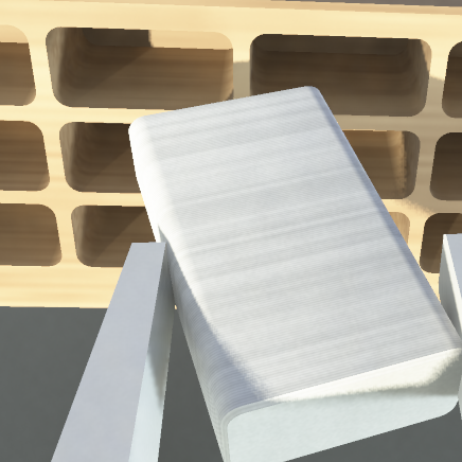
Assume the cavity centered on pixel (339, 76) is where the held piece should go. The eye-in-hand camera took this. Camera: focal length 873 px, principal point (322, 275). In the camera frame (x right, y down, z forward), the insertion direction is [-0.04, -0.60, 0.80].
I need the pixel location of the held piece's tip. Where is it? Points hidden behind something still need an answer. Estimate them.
(228, 134)
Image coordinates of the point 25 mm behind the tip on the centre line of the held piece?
(263, 216)
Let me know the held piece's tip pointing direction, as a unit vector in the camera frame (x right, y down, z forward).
[-0.33, -0.70, 0.63]
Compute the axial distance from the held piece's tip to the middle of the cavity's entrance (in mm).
22.0 mm
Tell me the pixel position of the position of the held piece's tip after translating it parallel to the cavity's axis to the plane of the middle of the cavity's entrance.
(233, 88)
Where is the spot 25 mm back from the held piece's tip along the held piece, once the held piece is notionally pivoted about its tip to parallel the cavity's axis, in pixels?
(221, 199)
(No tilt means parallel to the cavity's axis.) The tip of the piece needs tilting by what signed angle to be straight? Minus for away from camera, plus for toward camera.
-11.1°
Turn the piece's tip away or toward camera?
away
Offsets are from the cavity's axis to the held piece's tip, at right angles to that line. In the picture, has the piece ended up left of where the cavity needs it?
Yes
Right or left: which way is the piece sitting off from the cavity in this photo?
left
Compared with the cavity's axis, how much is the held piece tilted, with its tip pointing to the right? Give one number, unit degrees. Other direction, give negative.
-17.3
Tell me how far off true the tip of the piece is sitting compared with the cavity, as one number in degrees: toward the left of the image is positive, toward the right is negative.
17.3°
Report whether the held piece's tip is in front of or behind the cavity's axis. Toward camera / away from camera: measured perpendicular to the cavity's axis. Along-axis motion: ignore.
Behind
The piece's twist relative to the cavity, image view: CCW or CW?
CCW
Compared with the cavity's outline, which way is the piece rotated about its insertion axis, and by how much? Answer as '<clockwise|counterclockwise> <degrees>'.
counterclockwise 3.3
